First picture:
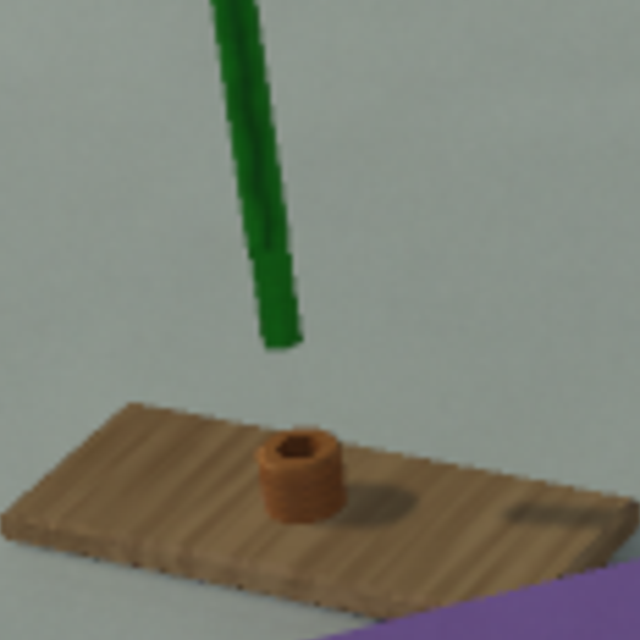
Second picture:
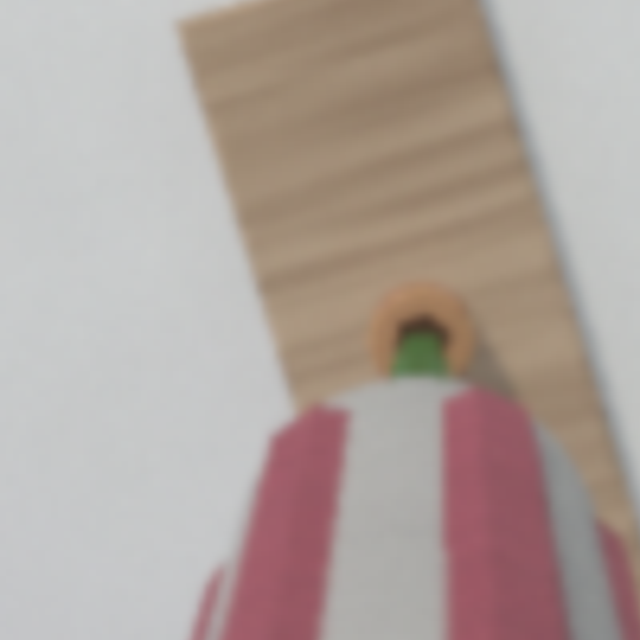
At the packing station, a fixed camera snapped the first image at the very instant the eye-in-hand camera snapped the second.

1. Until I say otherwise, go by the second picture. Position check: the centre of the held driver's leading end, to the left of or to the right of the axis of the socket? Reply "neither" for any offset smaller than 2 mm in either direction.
neither

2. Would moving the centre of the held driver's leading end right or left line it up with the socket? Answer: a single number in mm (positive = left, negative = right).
0.0

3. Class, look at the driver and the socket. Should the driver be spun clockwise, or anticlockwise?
anticlockwise

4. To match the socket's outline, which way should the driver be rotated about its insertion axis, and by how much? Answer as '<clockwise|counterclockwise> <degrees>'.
counterclockwise 18

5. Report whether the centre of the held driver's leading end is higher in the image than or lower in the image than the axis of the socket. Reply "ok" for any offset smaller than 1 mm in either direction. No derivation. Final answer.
ok
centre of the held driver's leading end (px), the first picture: [282, 342]
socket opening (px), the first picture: [298, 446]
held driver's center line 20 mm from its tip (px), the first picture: [253, 136]
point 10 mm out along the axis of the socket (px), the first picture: [284, 347]
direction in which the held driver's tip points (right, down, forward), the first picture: [0.09, 0.91, 0.42]
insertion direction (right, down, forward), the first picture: [0.09, 0.91, 0.42]
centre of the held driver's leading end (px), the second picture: [421, 361]
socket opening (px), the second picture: [422, 342]
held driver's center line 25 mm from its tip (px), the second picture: [420, 416]
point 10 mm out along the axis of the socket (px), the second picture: [421, 361]
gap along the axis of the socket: 10.5 mm
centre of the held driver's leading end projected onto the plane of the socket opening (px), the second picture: [421, 340]
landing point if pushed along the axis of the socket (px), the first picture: [297, 446]
